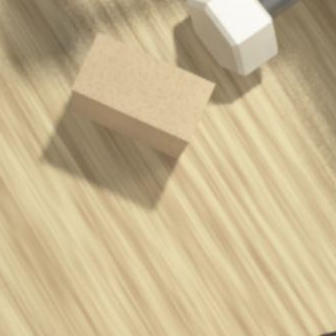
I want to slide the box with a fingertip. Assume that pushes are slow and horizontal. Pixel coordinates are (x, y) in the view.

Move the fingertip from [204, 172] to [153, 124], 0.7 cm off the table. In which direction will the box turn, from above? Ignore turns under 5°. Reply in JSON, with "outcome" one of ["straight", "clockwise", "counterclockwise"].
{"outcome": "straight"}
